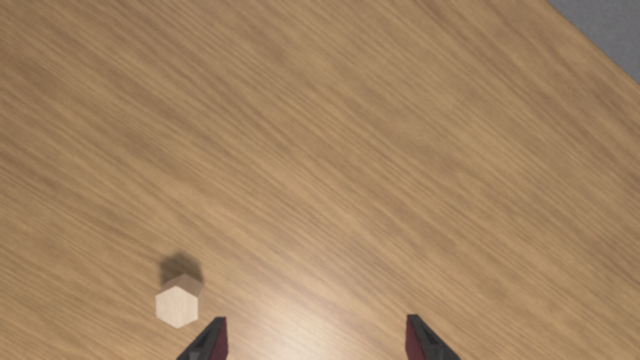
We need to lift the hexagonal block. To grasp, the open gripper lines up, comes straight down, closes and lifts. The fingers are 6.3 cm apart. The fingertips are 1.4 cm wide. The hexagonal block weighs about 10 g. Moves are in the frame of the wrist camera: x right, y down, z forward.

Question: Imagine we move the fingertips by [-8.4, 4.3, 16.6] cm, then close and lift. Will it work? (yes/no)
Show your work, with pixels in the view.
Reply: Open fingertips: [168, 307] and [250, 306]
Their height above the table: 1.5 cm
Way in: a finger hits the hexagonal block at [164, 302].
Answer: no
